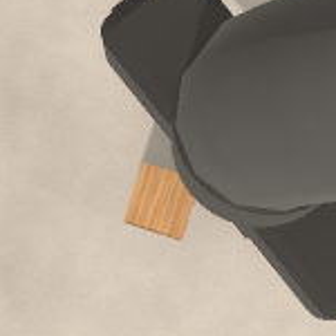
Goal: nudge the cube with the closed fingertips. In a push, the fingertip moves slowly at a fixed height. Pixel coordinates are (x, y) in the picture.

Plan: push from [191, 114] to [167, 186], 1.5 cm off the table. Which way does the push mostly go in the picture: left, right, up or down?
down

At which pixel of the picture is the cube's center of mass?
[162, 202]

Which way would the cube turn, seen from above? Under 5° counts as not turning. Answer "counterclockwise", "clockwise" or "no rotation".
no rotation
